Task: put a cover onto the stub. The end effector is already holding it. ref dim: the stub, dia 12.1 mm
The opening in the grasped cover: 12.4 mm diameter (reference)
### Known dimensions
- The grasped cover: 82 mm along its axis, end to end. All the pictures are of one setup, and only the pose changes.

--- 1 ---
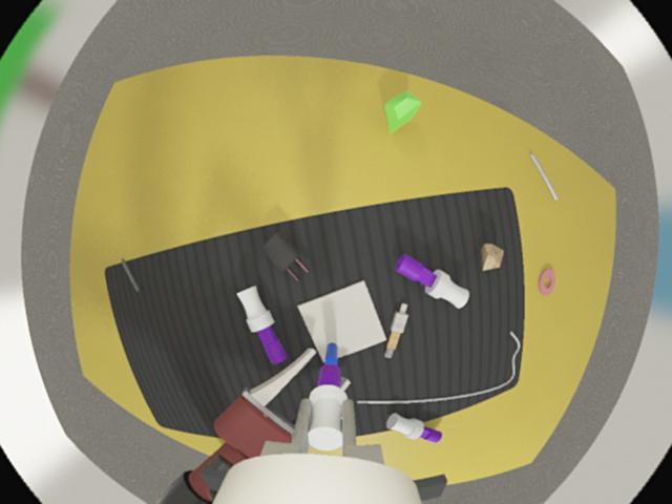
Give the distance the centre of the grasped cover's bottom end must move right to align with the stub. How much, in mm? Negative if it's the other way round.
0.0

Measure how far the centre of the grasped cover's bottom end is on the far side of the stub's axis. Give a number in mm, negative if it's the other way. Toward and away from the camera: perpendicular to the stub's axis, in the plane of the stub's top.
0.0

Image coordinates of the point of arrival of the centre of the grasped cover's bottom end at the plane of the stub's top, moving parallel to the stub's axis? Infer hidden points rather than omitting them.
(331, 362)

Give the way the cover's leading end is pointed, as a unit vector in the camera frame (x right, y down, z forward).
[0.01, -0.04, 1.00]

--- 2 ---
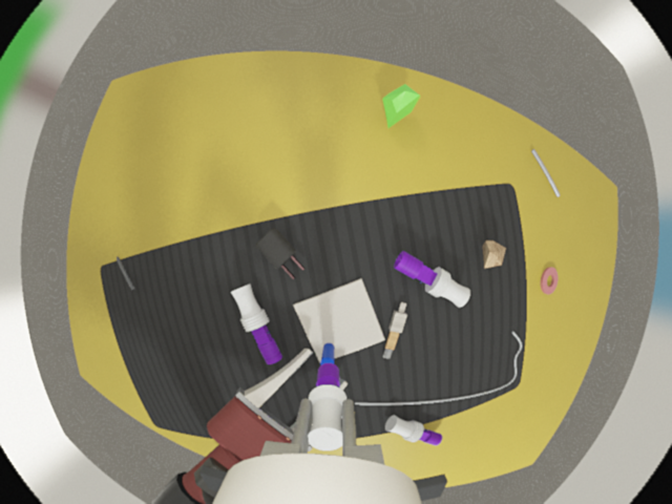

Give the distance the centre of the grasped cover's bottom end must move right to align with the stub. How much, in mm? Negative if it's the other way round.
-1.9

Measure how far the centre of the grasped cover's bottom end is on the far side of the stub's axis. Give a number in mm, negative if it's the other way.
2.4

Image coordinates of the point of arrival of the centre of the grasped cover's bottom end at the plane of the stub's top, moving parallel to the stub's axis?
(329, 365)

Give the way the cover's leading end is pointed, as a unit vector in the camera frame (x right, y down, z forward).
[-0.01, -0.05, 1.00]

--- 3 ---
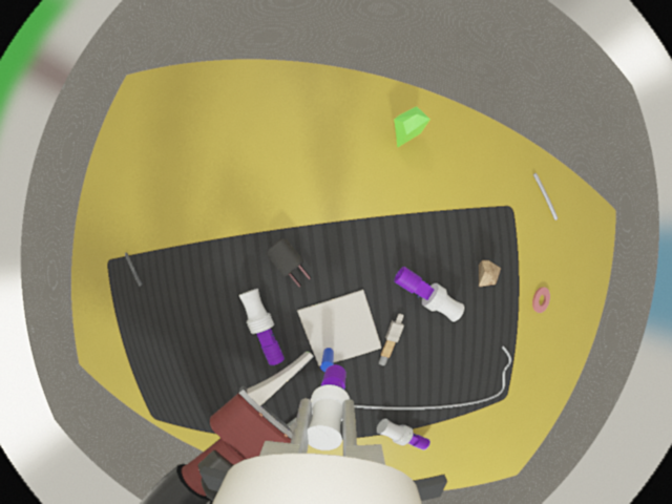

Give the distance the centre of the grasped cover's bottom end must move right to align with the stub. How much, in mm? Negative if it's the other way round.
-8.2

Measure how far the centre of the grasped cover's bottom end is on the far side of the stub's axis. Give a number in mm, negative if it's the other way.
-7.3

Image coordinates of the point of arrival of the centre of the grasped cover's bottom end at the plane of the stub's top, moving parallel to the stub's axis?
(336, 360)

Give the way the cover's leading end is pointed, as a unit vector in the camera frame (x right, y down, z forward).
[0.09, -0.01, 1.00]

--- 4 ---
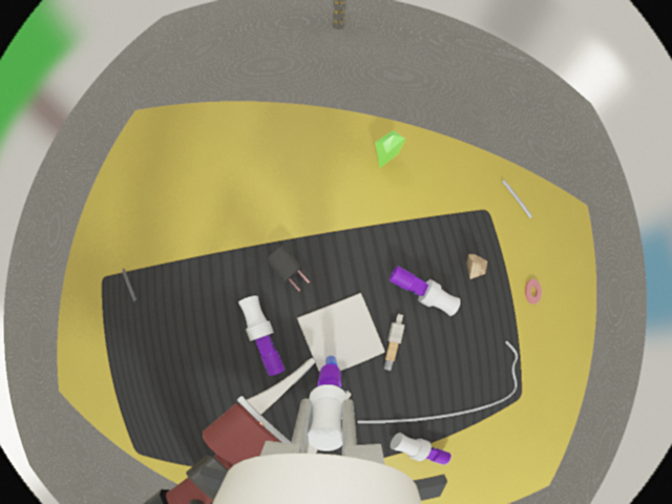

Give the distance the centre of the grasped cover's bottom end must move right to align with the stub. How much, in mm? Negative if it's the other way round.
1.5

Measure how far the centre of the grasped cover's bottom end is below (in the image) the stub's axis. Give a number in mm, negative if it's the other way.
0.2

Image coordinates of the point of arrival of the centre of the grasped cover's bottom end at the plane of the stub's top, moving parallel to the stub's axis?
(330, 368)

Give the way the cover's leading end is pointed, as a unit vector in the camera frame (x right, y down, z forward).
[0.01, -0.04, 1.00]

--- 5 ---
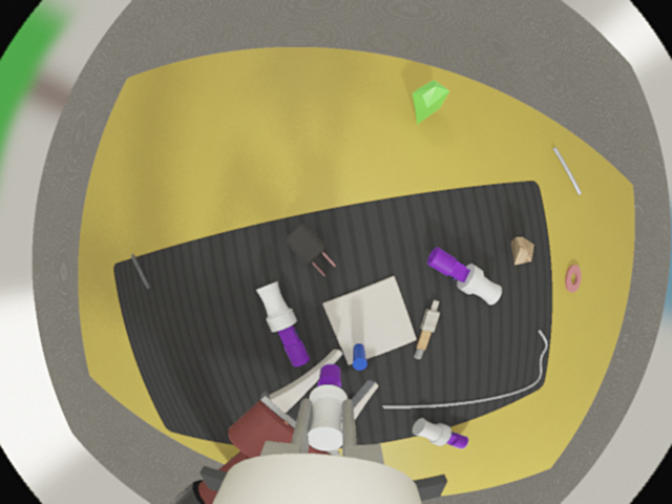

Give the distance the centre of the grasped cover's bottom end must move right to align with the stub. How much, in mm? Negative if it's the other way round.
24.8

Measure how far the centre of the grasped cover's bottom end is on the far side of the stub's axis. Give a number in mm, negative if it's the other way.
8.6

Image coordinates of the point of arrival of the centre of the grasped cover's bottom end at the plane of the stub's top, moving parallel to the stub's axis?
(330, 371)

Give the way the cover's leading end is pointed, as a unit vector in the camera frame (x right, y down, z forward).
[0.01, -0.04, 1.00]

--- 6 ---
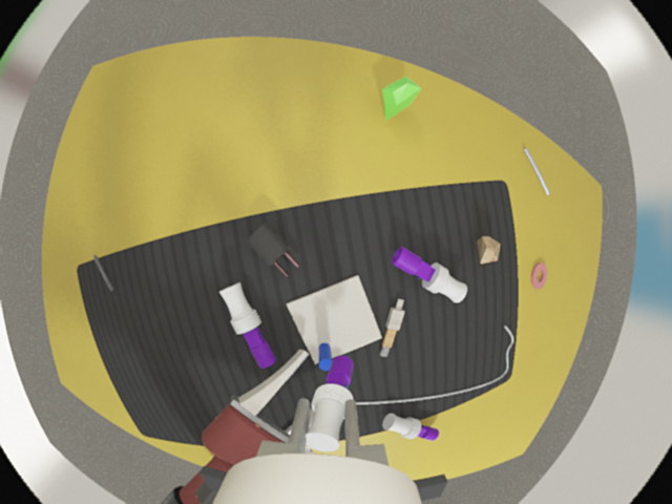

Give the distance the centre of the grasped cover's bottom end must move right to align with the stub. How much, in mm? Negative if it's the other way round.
-14.1

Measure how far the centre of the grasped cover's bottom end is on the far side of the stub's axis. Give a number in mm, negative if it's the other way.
-0.7

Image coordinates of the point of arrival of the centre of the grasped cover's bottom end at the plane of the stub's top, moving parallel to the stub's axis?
(342, 361)

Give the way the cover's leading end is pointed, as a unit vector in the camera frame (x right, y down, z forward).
[0.18, -0.21, 0.96]

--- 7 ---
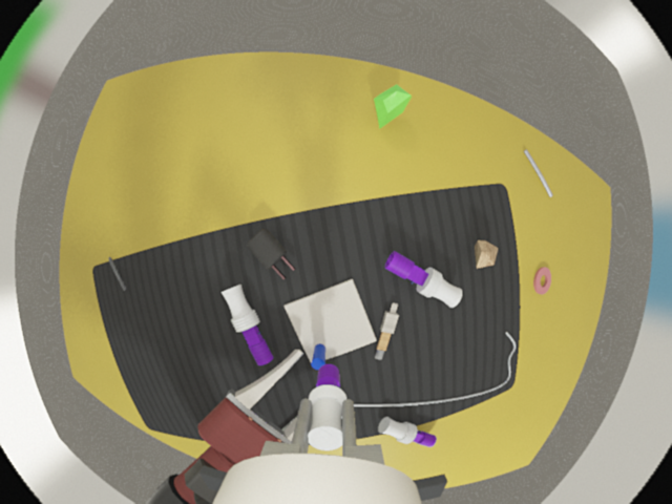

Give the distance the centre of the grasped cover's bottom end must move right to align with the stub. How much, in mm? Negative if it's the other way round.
-9.9

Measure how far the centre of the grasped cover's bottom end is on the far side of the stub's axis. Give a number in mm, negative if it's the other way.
3.2

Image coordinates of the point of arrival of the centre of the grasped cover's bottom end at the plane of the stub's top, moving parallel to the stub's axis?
(328, 367)

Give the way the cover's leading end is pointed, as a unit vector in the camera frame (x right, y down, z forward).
[-0.01, -0.03, 1.00]

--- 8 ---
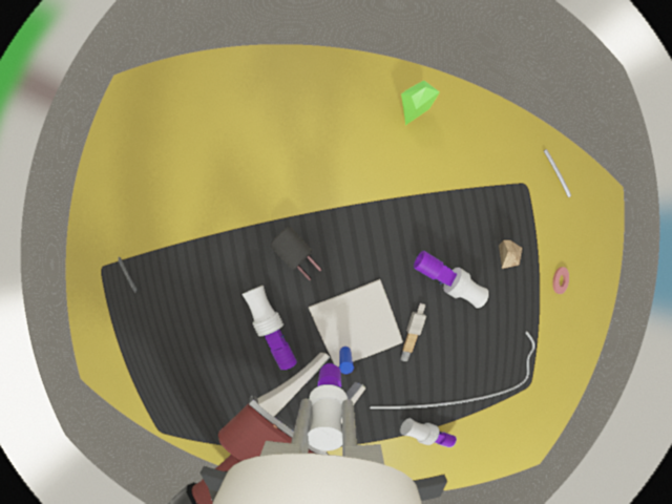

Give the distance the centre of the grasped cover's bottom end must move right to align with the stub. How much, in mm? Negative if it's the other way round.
13.6

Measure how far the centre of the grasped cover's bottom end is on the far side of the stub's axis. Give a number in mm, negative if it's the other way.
3.7

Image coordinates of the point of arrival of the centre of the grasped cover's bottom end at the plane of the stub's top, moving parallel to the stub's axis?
(330, 371)

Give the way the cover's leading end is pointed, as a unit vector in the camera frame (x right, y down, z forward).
[0.01, -0.04, 1.00]
